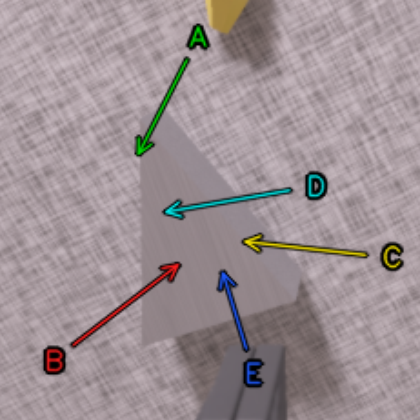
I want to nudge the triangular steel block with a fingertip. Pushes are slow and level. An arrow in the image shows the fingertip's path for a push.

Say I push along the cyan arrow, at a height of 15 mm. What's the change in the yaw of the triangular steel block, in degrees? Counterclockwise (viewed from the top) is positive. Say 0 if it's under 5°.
39
